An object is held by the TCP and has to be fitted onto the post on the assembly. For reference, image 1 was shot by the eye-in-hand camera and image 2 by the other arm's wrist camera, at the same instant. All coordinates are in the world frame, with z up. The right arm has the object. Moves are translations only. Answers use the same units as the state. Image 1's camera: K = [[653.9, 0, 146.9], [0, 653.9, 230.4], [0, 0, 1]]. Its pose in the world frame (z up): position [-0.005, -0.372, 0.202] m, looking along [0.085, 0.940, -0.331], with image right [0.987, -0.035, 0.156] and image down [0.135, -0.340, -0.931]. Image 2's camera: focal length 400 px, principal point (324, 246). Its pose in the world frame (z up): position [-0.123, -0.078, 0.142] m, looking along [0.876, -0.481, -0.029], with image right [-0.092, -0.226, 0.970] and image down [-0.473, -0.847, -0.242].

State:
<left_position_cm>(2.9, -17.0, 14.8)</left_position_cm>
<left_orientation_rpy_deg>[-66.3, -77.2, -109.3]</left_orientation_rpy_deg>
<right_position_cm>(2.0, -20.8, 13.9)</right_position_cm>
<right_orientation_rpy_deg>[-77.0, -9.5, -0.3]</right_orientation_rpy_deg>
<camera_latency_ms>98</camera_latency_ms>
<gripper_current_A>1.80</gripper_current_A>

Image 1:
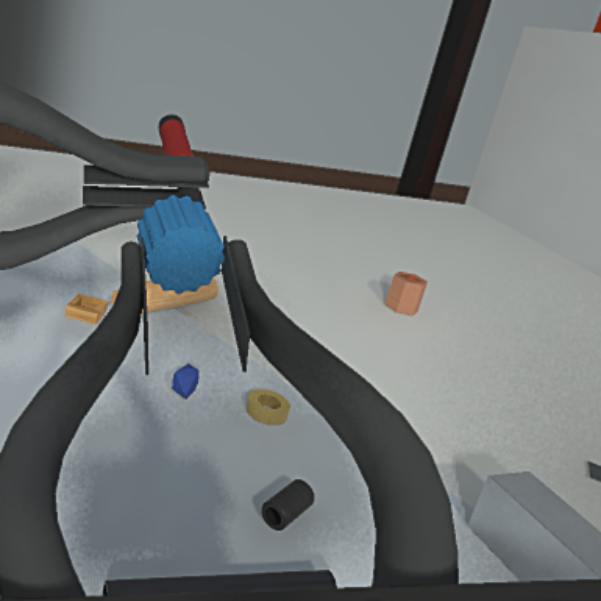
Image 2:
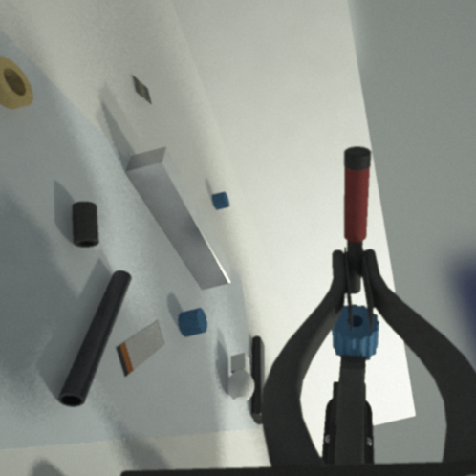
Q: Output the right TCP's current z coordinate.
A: 13.9 cm
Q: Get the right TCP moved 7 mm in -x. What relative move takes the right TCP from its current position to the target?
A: (-0.7, 0.0, 0.0)
